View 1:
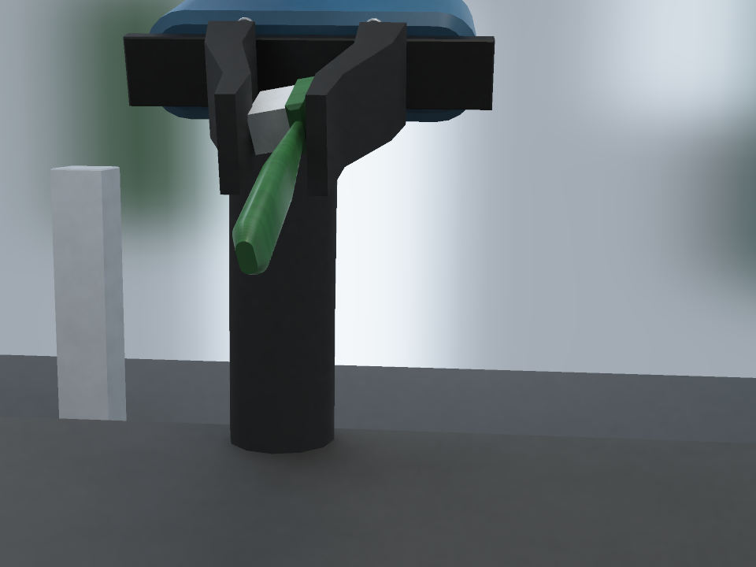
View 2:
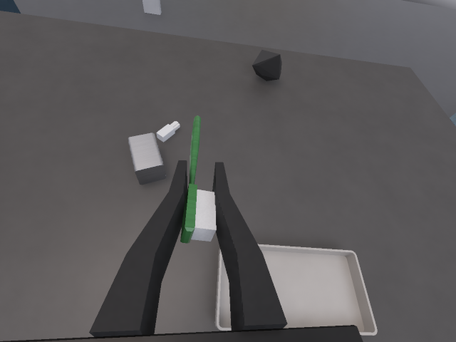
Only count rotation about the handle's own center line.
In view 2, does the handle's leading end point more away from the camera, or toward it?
Away

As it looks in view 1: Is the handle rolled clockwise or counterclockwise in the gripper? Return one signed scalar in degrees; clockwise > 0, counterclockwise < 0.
-10.8

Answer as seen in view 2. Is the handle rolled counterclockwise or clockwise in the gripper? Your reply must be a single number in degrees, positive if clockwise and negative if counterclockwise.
+10.8

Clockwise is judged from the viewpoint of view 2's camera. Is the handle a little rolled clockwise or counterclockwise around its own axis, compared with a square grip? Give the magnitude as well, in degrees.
Clockwise, 10.8 degrees

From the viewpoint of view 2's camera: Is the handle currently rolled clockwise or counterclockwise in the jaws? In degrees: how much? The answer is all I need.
Clockwise, 10.8 degrees
